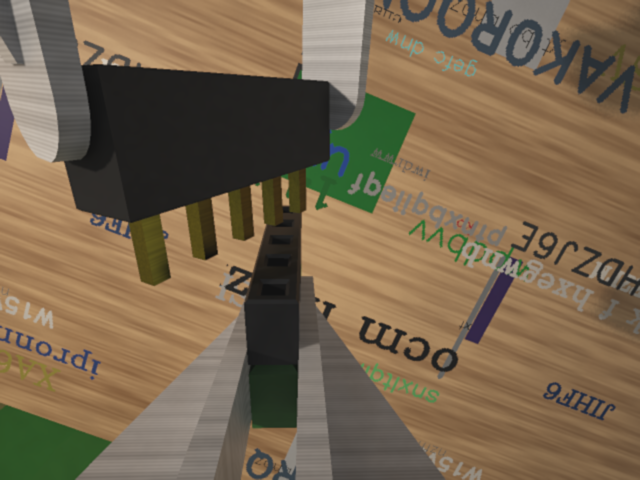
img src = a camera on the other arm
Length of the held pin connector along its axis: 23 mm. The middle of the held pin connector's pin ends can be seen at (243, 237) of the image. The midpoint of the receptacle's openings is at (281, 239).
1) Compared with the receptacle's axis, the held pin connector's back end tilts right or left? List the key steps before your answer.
Leading end at (243, 237)
20 mm back along its center line: (231, 100)
If it were straight, that would be at (234, 100)
The difference has a component of 4.0 px left
At about 7.56 px/mm, that's 4.0 / 7.56 = 0.5 mm
Its back end leans asin(0.5 / 20) = 1° that way, so its leading end points right
Final answer: Left
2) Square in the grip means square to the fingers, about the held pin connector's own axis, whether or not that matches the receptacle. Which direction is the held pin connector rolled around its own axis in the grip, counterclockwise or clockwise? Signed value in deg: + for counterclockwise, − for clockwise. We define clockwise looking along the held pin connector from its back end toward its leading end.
9
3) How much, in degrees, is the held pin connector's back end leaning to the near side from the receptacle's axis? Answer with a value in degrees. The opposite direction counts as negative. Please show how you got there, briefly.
If it were straight, the held pin connector would be seen about 67° from end-on
It's seen about 69° from end-on
Its back end leans 69 - 67 = 2° to the far side, so its leading end points to the near side
Final answer: -2
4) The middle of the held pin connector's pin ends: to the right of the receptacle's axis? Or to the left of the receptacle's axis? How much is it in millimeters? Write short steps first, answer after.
Leading end at (243, 237), receptacle at (281, 239)
Gap along the axis ≈ 2.7 mm
Pushed straight in, it lands at (244, 253)
Its miss has a component of 36.9 px left
Scale that way ≈ 6.05 px/mm
Offset = 36.9 / 6.05 = 6.1 mm
Final answer: Left, 6.1 mm
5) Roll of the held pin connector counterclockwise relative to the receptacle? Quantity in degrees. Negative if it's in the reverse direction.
-31
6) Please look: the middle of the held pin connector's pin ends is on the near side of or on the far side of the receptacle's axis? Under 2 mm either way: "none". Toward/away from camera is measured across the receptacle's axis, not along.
Near side
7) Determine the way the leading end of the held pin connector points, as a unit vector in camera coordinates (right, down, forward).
[0.01, 0.93, 0.36]
